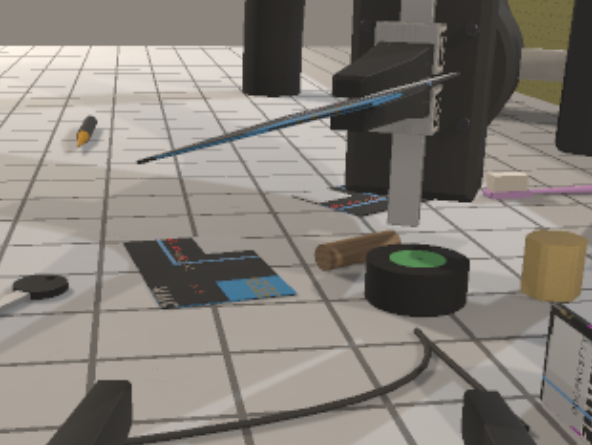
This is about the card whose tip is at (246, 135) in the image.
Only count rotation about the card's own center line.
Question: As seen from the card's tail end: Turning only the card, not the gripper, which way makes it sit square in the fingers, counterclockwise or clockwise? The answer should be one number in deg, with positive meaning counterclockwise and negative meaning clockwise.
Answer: +17.2
